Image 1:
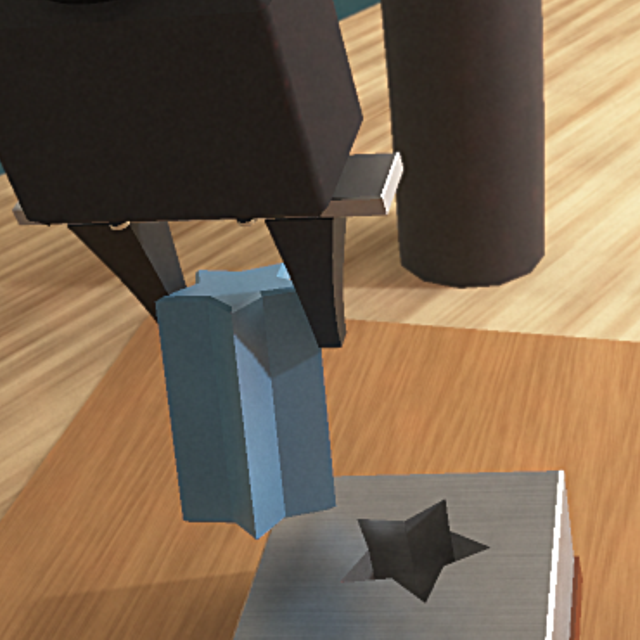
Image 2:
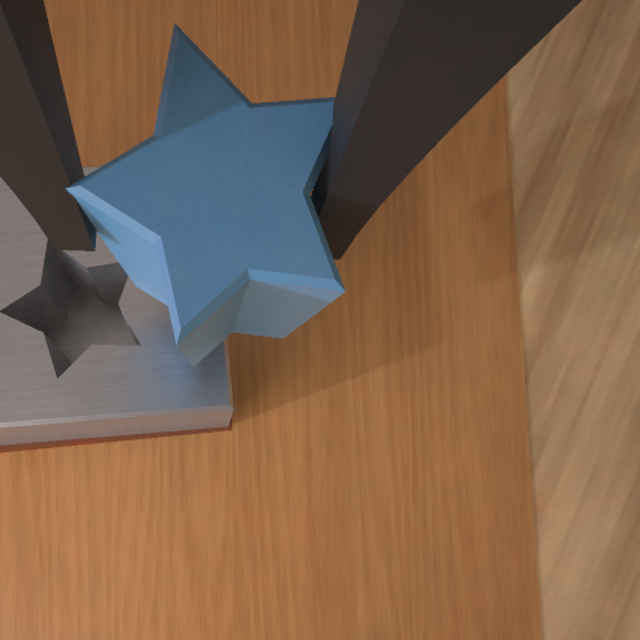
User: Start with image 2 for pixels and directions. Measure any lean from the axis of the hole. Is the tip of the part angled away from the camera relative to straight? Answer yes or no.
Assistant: yes

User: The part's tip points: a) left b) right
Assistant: b

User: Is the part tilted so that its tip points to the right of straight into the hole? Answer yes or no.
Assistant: yes

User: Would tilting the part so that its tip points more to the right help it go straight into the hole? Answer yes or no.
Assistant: no

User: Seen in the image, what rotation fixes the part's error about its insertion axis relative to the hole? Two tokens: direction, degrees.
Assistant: anticlockwise 5

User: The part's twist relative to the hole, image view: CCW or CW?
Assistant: CW

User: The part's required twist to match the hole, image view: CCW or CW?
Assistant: CCW

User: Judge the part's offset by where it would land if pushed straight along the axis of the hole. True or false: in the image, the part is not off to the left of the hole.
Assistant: True
